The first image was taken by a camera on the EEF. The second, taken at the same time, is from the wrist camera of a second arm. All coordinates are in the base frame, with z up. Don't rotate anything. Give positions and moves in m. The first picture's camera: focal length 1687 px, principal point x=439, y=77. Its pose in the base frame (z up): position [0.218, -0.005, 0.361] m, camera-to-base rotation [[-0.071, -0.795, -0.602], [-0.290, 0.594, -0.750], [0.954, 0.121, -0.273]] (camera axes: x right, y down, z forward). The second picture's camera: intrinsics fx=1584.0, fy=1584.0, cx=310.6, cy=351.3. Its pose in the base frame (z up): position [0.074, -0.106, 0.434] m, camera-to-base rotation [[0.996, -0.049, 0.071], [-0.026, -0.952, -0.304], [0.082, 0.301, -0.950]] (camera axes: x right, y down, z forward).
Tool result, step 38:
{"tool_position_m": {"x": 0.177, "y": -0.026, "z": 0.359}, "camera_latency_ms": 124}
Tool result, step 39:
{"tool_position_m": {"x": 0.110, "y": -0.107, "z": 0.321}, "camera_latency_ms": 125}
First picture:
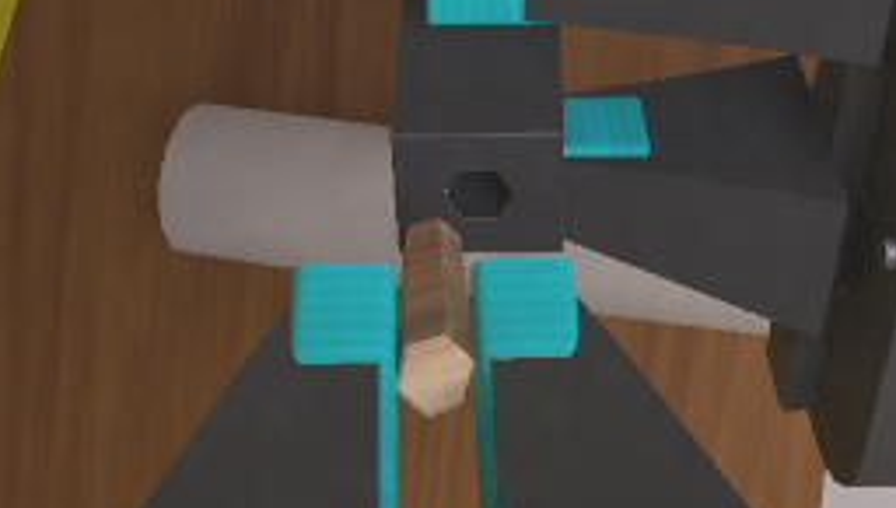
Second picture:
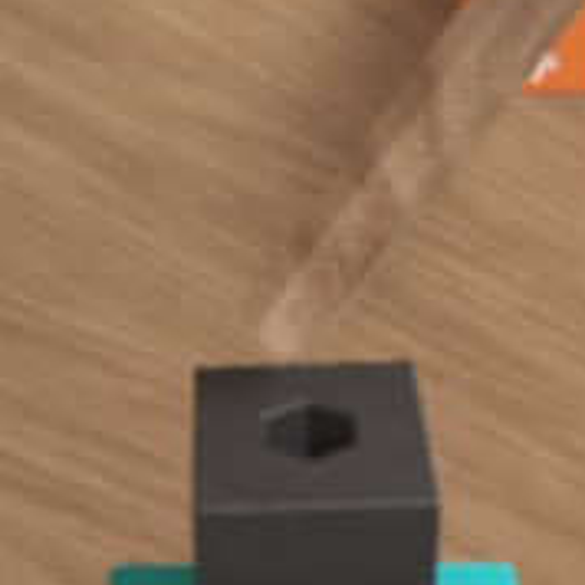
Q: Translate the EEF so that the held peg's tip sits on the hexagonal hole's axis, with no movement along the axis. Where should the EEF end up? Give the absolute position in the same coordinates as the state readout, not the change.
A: {"x": 0.113, "y": -0.108, "z": 0.327}
